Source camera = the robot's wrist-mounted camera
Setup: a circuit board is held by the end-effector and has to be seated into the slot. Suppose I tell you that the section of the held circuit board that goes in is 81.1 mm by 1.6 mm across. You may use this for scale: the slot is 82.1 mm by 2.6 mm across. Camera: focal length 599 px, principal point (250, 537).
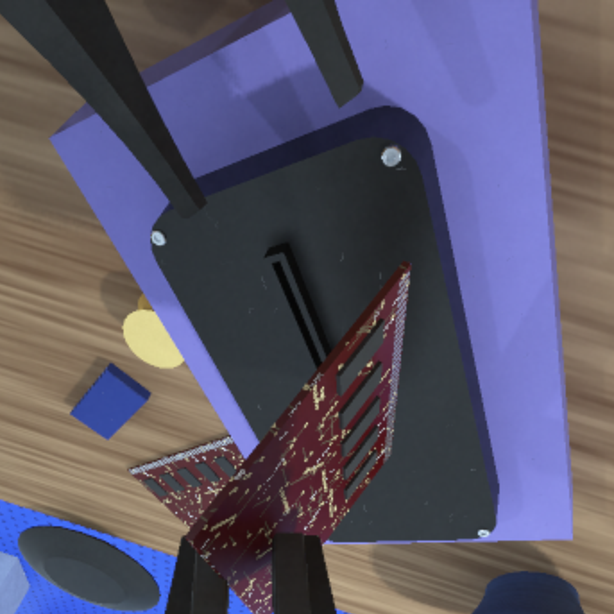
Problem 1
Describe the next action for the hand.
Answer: Swing the circuit board's back end 20° right and 21° towards the camera, pivoting on its leading end. Twist it 24° counterclockwise, as seen from its back end. Move the circuit board 19.0 mm left and 28.6 mm away from the camera. Then push it straight in.
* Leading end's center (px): (396, 381)
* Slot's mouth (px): (325, 380)
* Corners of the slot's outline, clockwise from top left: (272, 266), (281, 263), (365, 466), (358, 466)
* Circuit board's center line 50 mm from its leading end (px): (276, 537)
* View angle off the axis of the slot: 42°
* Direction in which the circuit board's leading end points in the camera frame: [0.60, -0.78, 0.15]
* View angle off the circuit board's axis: 62°
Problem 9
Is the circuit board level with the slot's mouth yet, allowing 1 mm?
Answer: No
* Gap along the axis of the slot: 25.9 mm
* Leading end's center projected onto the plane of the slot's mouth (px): (410, 318)
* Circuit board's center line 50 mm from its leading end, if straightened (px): (358, 541)
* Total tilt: 29°
